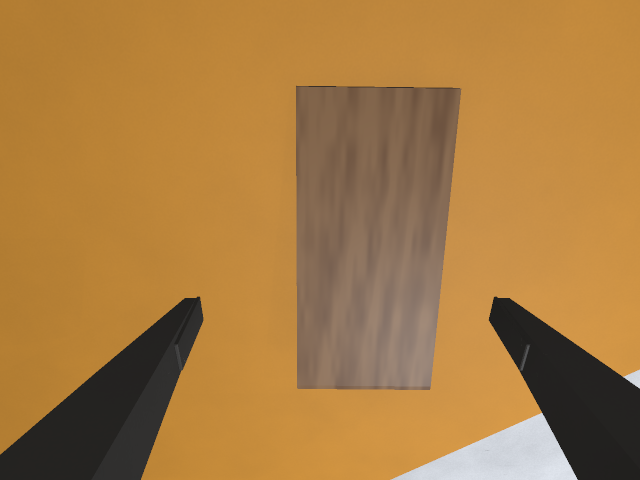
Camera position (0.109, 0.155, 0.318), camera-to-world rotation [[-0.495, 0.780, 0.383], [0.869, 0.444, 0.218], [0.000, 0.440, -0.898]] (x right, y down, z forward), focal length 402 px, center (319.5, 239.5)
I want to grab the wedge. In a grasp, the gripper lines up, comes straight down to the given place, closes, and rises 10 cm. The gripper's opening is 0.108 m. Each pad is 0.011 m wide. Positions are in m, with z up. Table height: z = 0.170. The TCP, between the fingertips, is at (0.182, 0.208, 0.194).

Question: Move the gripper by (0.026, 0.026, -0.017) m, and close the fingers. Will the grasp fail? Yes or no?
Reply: No
